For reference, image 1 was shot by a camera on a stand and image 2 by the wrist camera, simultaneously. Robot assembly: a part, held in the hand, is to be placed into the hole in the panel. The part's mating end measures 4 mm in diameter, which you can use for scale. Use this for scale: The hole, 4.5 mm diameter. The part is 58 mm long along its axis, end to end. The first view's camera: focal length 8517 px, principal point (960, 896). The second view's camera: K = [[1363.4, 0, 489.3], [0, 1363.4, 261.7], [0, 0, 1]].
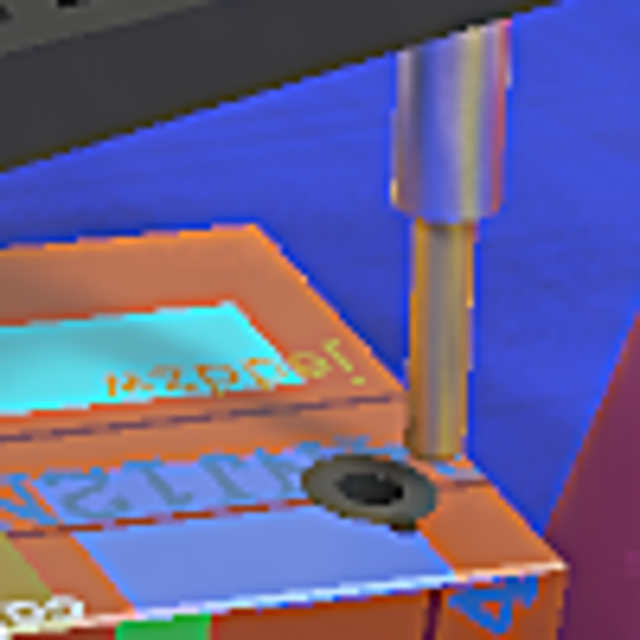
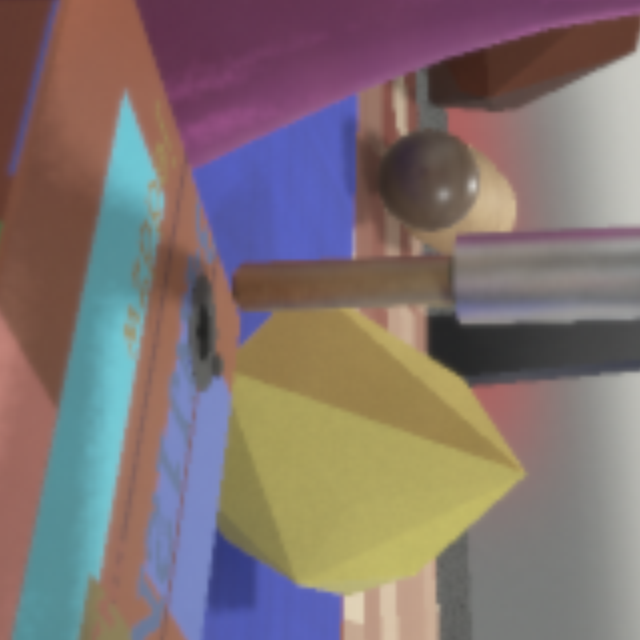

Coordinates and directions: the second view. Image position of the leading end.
(237, 287)
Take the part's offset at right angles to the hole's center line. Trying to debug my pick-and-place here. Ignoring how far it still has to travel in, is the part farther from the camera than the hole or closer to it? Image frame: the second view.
Farther
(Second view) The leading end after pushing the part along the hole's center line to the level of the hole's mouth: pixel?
(210, 287)
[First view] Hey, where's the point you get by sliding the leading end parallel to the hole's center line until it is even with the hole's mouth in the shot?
(429, 483)
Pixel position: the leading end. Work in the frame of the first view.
(434, 454)
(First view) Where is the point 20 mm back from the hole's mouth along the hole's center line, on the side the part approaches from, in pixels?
(409, 218)
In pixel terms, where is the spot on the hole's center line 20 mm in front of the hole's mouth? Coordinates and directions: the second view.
(460, 328)
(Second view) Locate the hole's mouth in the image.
(203, 332)
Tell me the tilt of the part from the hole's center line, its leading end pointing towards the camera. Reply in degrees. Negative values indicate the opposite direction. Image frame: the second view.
-6
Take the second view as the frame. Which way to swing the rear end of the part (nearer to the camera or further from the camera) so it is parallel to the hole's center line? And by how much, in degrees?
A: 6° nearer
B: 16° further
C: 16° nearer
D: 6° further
D
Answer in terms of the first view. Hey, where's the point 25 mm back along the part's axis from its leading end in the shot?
(451, 100)
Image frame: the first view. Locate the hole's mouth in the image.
(369, 489)
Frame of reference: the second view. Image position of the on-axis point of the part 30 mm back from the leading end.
(615, 273)
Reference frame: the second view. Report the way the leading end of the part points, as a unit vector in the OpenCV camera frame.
[-0.99, 0.04, 0.14]
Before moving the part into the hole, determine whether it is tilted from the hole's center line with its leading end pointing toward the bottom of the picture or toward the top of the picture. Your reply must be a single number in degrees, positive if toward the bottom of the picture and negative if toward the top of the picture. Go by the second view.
+1
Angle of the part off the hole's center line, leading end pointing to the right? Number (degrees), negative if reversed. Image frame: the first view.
+5
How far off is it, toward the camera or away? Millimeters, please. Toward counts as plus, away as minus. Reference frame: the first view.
-2.0 mm
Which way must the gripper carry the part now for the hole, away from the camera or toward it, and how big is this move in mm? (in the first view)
Toward the camera, 2.0 mm.
